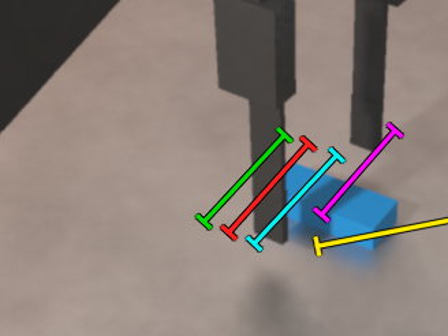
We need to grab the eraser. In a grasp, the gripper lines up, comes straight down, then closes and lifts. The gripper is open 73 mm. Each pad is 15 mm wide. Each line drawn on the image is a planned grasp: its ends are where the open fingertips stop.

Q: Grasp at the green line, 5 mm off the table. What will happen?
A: The fingers miss it, and close on air.
